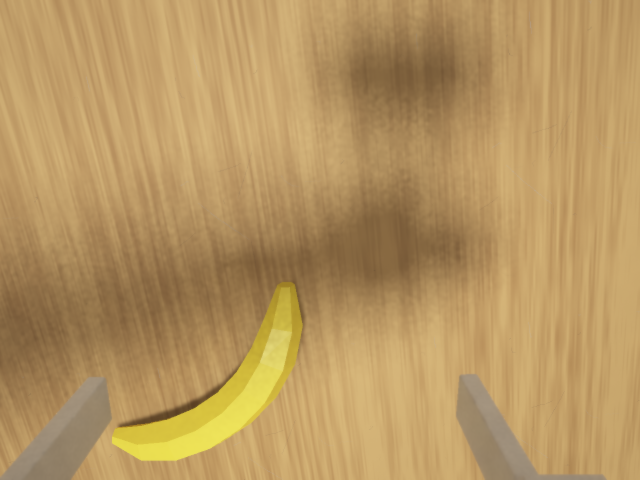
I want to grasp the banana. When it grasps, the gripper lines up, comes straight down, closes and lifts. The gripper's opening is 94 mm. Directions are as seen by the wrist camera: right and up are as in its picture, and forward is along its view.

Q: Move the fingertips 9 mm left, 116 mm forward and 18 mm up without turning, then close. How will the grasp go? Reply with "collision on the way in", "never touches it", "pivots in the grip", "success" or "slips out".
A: success

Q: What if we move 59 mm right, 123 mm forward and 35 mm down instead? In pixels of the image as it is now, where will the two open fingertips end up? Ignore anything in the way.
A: (324, 381) and (496, 380)

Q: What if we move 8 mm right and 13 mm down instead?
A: (142, 443) and (487, 440)

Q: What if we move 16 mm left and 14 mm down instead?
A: (52, 447) and (397, 445)
